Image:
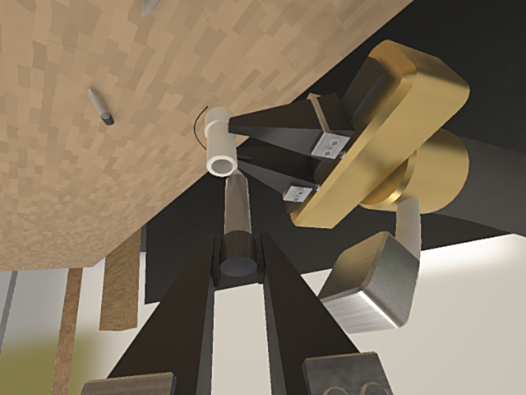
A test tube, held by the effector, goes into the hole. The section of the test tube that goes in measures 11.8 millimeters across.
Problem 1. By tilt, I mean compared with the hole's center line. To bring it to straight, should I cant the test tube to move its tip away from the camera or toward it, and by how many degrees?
Tip toward the camera, 12°

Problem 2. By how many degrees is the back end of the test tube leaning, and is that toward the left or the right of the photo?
2°, toward the left.

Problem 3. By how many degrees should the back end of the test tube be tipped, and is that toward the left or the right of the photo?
2°, toward the right.

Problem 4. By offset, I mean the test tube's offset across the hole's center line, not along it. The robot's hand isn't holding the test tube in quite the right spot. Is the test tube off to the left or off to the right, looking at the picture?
It's off to the right.

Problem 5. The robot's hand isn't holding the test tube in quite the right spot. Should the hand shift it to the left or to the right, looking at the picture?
It should shift it to the left.

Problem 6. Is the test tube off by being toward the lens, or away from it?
Away from the lens, 1.8 mm.

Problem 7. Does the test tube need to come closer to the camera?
Yes.

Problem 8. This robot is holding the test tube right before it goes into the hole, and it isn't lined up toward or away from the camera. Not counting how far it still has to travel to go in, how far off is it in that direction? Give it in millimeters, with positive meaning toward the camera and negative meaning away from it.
-1.8 mm
